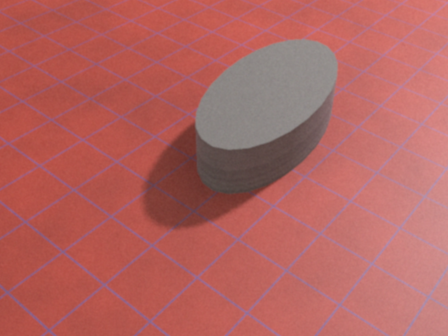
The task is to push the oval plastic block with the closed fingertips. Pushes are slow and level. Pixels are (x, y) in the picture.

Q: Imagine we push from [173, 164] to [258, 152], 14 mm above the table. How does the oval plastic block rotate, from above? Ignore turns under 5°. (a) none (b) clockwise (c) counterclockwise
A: c
